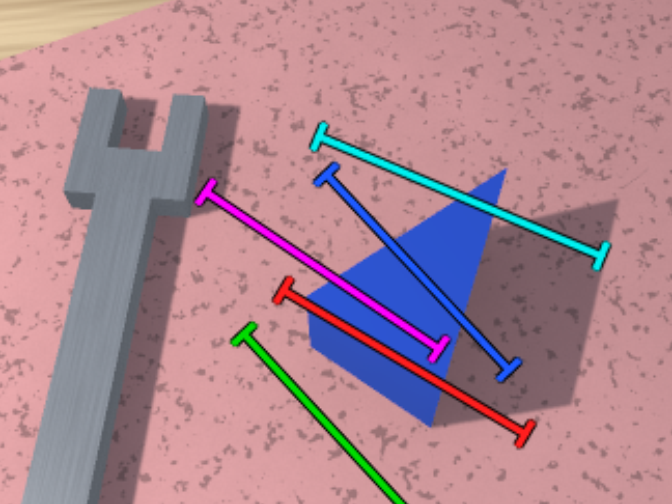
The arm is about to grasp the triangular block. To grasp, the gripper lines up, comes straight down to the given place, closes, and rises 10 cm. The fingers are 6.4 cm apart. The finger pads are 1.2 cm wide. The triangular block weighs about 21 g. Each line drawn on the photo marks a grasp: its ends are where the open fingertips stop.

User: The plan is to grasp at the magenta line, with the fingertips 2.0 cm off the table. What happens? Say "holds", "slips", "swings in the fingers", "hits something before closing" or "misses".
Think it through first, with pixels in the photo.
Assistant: Open fingertips: (205, 192) and (438, 348)
Way in: a finger hits the triangular block at (457, 317).
Answer: hits something before closing
